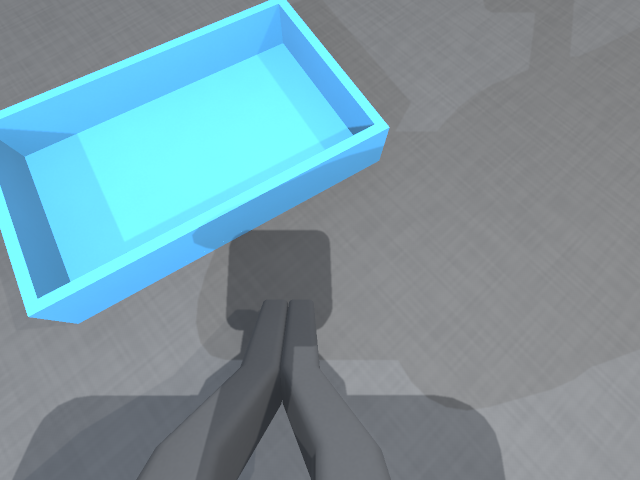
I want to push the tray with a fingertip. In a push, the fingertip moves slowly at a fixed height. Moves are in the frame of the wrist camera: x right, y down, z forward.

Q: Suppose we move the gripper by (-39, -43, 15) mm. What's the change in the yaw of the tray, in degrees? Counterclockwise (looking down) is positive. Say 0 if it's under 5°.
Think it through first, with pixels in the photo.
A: The push goes from (289, 319) to (193, 199).
In the photo, it goes mostly up.
The center of mass is at (193, 149).
The push's line passes left of the center of mass.
Pushing up, left of the center of mass, turns it clockwise.
Answer: -12

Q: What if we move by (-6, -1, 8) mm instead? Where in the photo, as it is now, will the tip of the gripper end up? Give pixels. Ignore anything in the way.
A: (273, 312)
